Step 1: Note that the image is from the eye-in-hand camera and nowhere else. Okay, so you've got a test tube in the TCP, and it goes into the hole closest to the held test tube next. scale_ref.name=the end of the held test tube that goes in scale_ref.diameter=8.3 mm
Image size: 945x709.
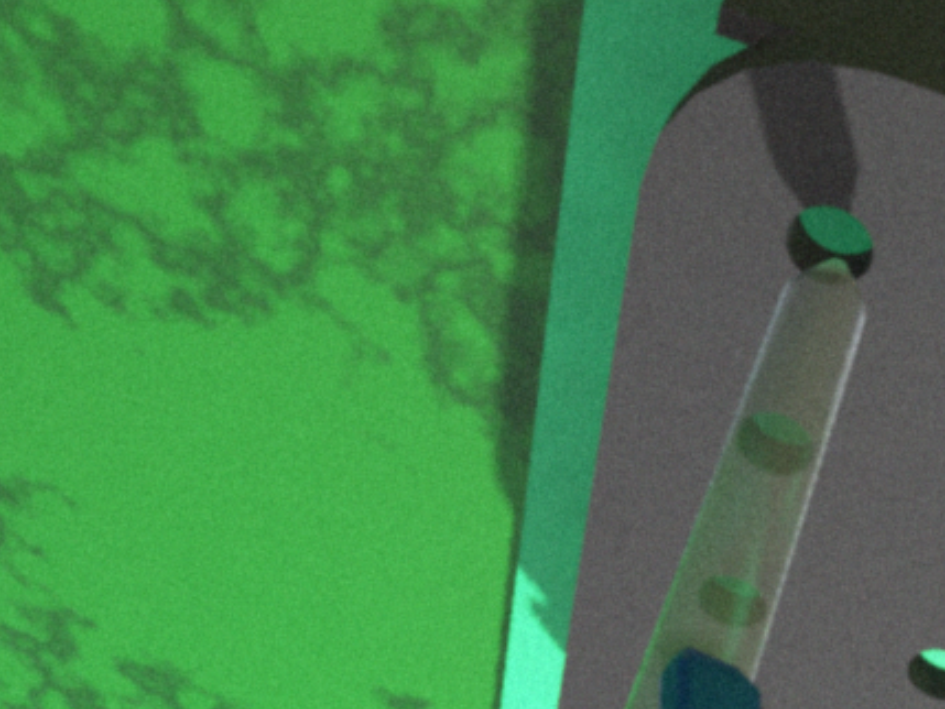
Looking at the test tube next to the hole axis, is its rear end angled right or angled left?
Right
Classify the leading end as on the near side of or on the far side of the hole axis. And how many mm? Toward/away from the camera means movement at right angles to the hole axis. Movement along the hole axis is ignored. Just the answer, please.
Far side, 0.3 mm
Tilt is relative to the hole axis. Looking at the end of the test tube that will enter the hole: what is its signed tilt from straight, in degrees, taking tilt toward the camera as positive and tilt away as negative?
-8°
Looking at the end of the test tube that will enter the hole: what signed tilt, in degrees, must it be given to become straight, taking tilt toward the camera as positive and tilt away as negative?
8°
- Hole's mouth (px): (829, 246)
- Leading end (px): (836, 268)
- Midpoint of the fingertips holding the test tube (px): (661, 702)
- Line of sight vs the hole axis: 38°
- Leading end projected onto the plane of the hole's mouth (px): (841, 255)
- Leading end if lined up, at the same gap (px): (823, 259)
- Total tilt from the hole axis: 8°
